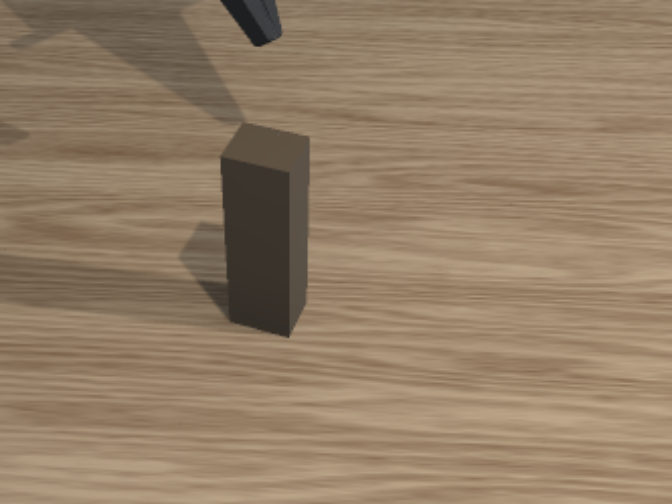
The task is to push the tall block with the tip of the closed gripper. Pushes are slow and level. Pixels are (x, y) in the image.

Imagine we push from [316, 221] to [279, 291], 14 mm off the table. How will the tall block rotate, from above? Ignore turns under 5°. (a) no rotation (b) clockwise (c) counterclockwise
b
